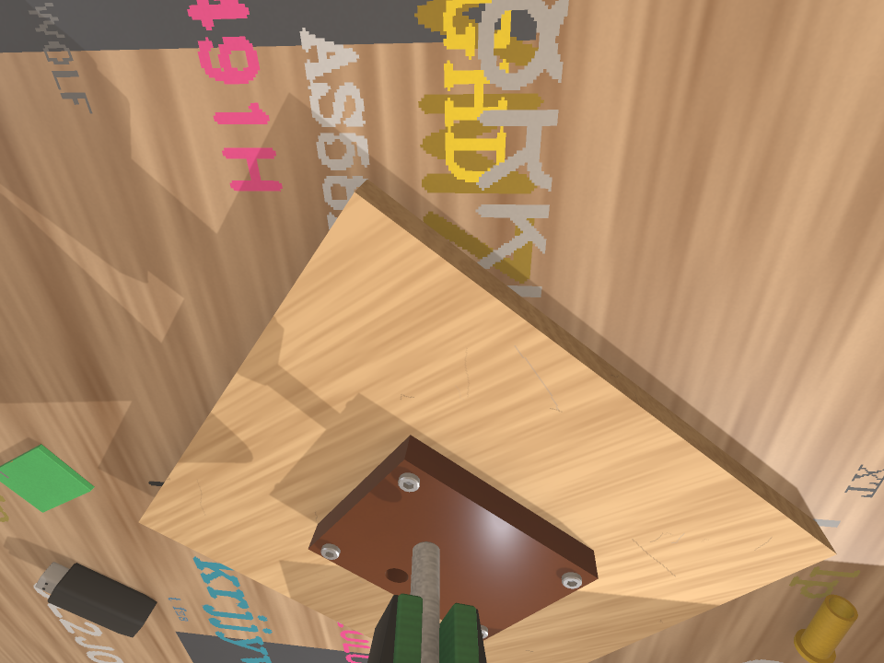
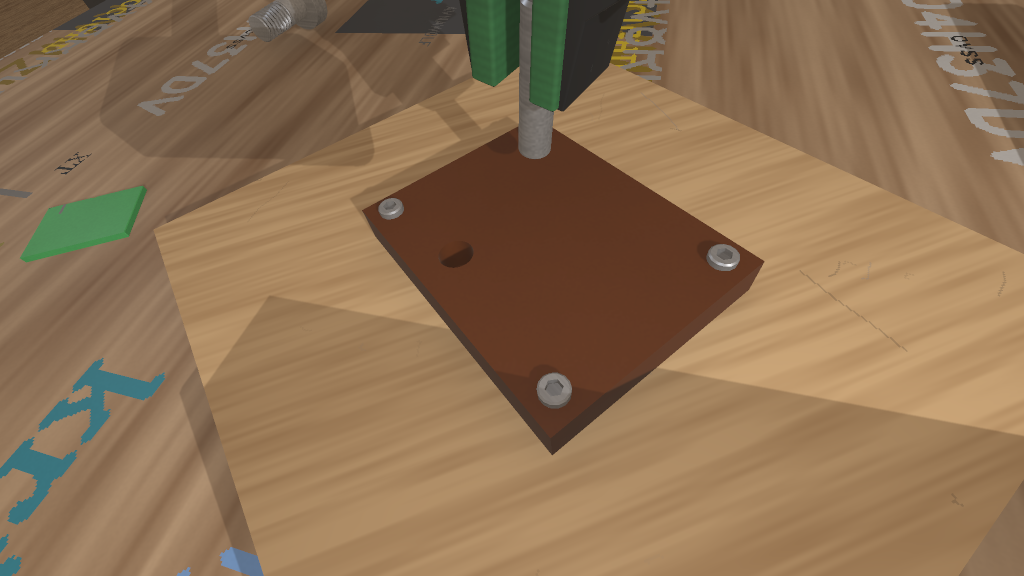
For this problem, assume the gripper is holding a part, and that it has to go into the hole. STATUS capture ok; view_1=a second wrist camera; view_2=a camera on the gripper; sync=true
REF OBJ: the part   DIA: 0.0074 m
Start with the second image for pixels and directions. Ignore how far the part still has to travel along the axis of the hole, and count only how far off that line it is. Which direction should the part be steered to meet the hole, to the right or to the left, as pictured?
It should be steered to the left.
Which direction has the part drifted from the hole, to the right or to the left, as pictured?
It has drifted to the right.
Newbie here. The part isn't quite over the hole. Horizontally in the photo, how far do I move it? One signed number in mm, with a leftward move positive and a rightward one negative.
+21 mm
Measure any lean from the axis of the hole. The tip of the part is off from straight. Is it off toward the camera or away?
away
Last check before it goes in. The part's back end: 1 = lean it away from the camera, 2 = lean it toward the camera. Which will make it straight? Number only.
1
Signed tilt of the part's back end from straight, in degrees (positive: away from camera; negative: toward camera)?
-5.4°
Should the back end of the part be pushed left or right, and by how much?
Left, 4.9°
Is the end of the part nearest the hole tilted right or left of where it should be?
left
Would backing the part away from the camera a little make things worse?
Yes
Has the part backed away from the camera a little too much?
Yes
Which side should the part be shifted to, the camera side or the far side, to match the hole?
The camera side, 20 mm.
